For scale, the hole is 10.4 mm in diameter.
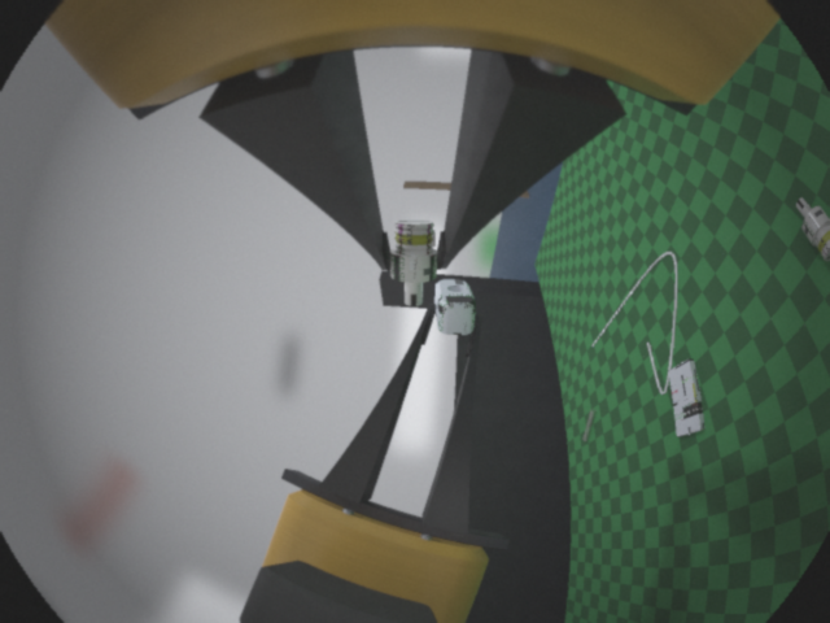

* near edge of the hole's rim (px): (456, 292)

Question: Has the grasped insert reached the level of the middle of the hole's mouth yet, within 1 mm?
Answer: yes
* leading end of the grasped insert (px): (413, 302)
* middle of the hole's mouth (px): (455, 288)
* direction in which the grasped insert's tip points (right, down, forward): [-0.01, 0.90, 0.44]
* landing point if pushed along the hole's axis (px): (413, 303)
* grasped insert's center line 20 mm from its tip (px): (413, 265)
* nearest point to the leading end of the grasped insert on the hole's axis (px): (455, 288)

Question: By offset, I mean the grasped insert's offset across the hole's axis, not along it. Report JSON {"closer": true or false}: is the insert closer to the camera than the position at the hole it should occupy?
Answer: {"closer": true}
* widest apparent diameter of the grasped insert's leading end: 17 px
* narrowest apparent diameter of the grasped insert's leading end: 7 px
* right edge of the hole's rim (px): (464, 288)
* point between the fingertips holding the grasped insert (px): (413, 260)
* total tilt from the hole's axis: 1.6 degrees
